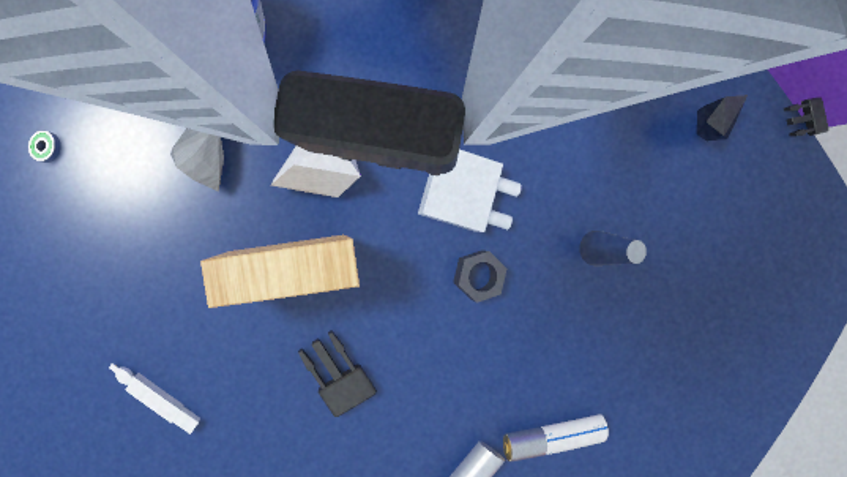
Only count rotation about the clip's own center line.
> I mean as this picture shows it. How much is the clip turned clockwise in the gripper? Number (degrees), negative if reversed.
10
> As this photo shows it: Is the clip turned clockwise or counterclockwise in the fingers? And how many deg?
Clockwise, 10°
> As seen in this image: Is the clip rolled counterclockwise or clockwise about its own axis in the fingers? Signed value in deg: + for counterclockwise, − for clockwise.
-10
